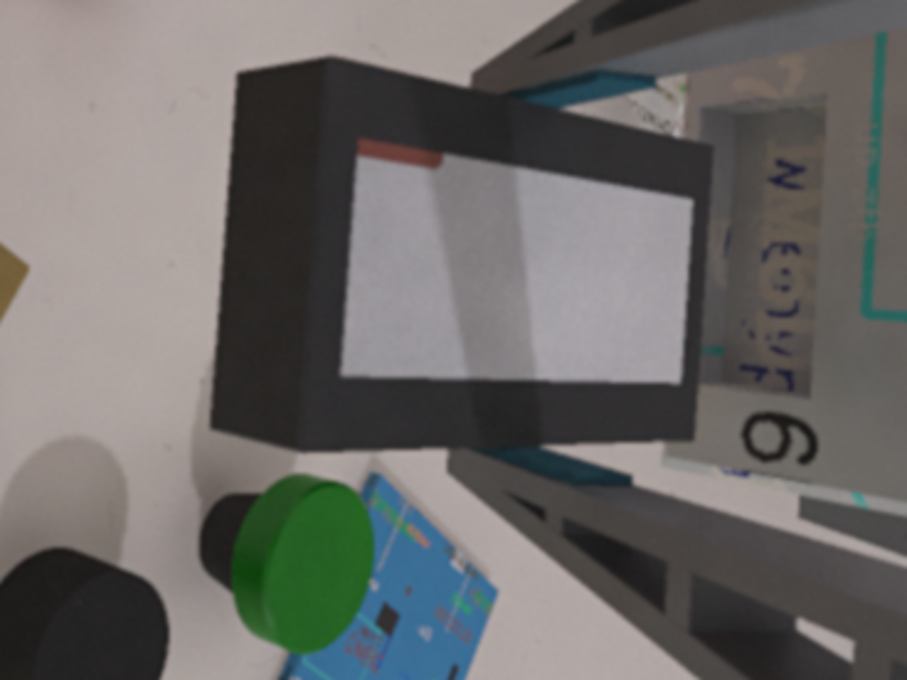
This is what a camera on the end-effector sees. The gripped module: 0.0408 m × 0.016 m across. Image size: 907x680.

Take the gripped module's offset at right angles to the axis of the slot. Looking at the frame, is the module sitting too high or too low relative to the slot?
Too low
